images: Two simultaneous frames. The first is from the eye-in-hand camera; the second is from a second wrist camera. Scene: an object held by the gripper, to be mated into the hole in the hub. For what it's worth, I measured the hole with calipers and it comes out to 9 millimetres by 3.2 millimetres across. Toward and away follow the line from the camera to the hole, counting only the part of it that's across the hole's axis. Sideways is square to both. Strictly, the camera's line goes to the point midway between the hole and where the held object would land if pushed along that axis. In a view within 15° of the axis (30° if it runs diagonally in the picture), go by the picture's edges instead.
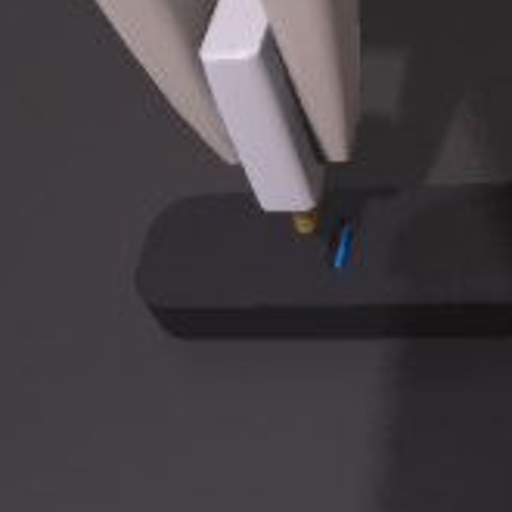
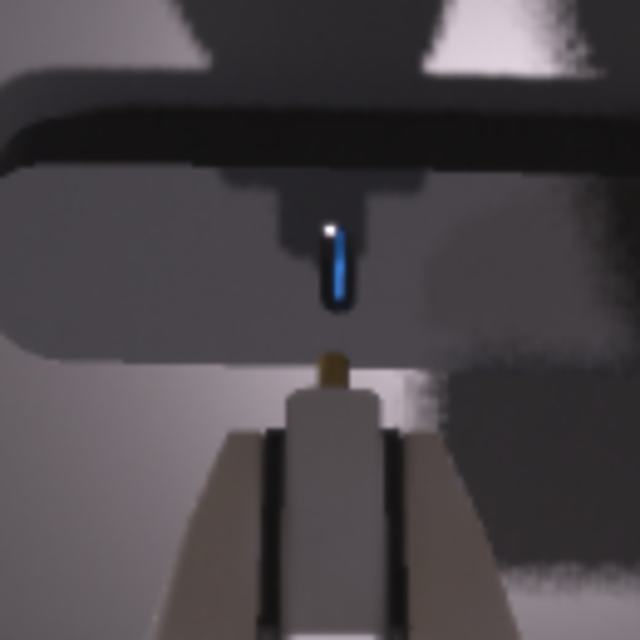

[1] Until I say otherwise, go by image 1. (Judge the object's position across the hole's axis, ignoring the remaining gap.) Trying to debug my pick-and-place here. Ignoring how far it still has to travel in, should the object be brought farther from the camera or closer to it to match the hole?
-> Farther
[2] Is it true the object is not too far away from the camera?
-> Yes
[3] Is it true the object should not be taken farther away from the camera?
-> No
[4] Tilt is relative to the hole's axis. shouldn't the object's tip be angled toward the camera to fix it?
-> yes
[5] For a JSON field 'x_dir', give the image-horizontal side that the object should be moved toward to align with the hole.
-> right
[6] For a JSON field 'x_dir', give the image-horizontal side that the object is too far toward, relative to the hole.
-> left
